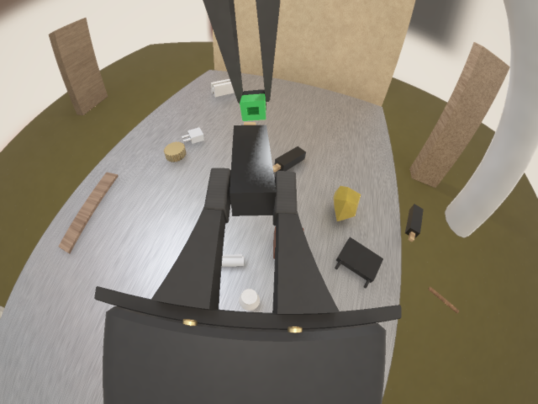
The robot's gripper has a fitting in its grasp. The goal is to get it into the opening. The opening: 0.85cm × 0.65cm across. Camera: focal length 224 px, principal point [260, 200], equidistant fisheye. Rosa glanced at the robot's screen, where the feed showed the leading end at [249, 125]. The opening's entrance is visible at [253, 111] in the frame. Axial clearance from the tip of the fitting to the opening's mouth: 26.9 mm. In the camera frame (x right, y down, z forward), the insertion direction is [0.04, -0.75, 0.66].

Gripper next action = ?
Tilt the fitting's rear end 6° to the left, pivoting on its leading end. Twist it 7° anticlockwise, as seen from its rear end. Move the fitting 0.8 mm to the right and 2.9 mm away from the viewer. Then slide it straight in.

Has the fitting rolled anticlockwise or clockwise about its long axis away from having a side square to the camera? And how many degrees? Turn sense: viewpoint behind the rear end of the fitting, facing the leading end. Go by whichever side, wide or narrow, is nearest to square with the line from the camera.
2° clockwise

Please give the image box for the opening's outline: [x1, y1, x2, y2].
[246, 106, 259, 115]

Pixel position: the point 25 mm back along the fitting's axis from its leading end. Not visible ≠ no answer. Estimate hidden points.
[250, 148]

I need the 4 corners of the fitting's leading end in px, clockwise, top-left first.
[244, 122], [254, 121], [254, 128], [244, 128]

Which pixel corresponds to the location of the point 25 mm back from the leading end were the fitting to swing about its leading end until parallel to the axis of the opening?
[246, 147]
